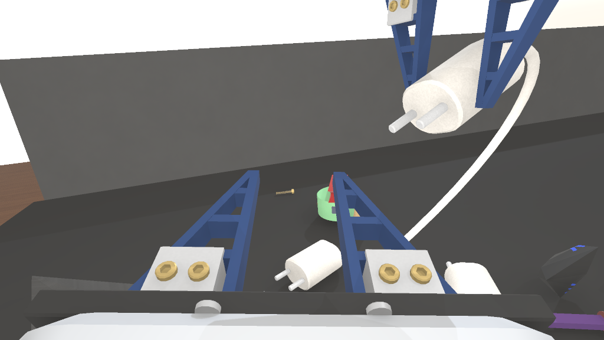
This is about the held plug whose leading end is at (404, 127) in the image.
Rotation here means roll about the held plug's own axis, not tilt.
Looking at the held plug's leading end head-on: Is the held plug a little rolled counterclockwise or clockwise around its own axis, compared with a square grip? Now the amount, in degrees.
counterclockwise, 15°
